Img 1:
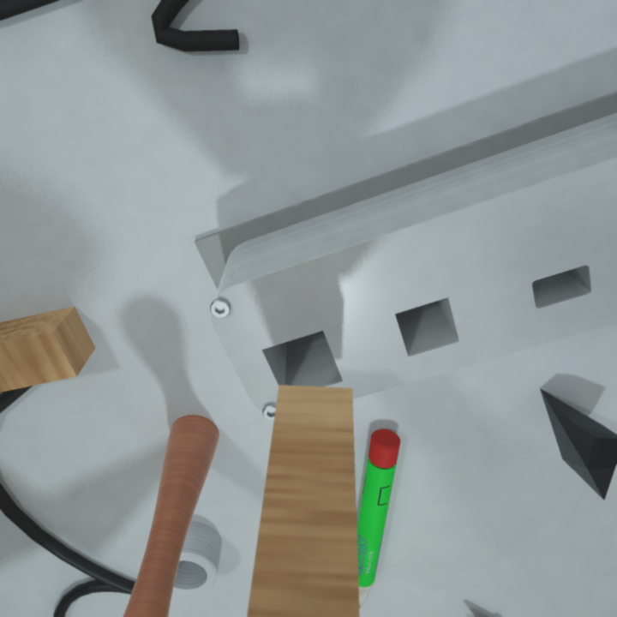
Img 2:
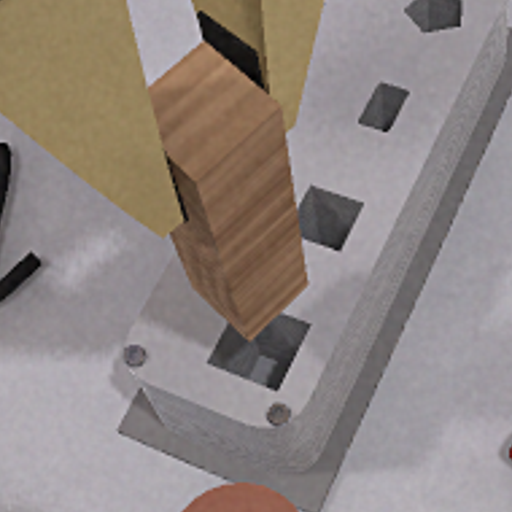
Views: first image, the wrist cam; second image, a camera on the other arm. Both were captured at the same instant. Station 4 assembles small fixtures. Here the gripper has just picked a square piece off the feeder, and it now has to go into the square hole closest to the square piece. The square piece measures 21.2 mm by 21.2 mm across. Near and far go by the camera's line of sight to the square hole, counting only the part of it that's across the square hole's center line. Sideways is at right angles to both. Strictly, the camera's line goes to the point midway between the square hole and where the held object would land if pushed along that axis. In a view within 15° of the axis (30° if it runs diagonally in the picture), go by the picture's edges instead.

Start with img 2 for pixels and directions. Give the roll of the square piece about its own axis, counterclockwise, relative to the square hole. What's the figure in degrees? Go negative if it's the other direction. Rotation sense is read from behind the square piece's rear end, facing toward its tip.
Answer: -20.1
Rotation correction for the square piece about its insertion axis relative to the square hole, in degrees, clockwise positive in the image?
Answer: -20.1
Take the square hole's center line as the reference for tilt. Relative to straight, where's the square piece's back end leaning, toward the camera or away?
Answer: It's leaning toward the camera.
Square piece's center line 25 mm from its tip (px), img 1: [311, 483]
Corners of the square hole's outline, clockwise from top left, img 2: [241, 297], [311, 324], [277, 391], [206, 363]
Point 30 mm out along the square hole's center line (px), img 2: [241, 292]
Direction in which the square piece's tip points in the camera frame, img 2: [-0.04, 0.40, 0.91]
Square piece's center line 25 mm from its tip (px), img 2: [238, 248]
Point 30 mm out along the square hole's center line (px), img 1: [303, 423]
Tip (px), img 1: [315, 412]
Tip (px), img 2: [250, 286]
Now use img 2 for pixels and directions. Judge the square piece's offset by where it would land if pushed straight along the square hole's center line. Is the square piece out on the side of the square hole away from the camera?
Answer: Yes
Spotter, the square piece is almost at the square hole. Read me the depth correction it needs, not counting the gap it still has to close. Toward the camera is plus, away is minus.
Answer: +2.8 mm
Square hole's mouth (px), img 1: [303, 365]
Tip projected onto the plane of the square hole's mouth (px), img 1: [313, 362]
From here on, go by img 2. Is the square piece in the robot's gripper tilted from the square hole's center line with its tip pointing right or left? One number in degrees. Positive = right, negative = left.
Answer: -0.2
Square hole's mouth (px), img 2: [258, 343]
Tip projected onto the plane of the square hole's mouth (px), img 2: [264, 332]
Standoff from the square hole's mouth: 26.6 mm
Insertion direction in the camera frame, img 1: [-0.01, -0.47, 0.88]
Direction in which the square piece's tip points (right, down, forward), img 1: [0.05, -0.57, 0.82]
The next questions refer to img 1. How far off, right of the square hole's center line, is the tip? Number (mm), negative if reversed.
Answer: 3.5
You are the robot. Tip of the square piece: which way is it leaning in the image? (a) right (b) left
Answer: a
